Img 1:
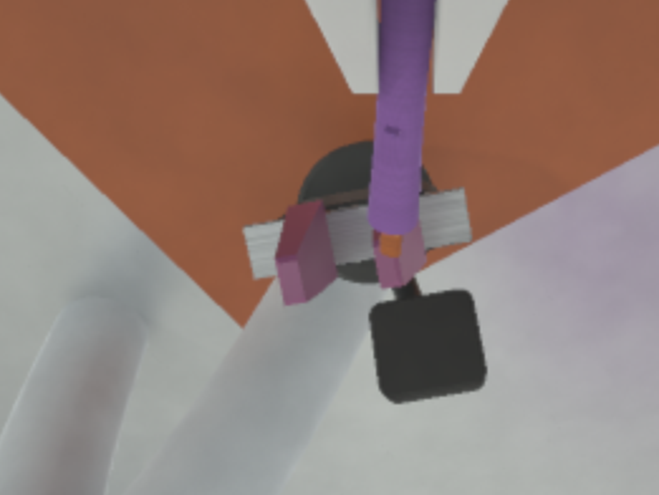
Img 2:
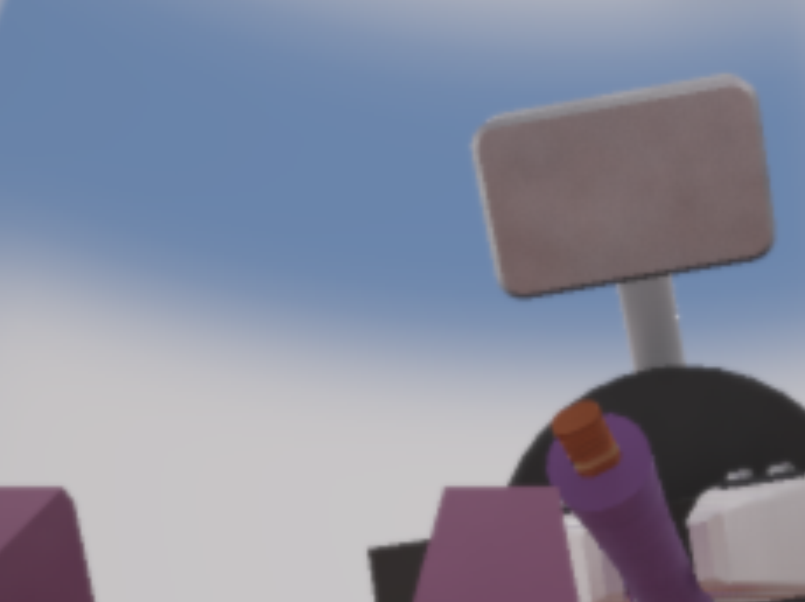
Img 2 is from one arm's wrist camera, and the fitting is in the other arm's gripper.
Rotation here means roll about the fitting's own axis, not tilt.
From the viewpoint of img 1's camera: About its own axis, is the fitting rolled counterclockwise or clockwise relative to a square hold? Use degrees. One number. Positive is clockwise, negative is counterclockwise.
16.6

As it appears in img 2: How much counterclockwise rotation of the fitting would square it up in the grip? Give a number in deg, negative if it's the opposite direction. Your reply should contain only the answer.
-16.6
